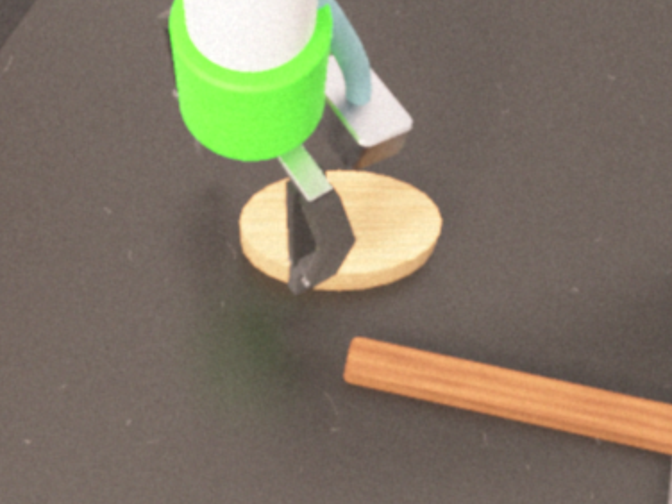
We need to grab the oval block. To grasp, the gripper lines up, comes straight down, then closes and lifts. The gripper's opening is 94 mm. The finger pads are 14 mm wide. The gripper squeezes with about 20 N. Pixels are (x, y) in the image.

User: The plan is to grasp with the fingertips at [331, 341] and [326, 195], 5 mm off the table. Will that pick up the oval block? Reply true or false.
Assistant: false
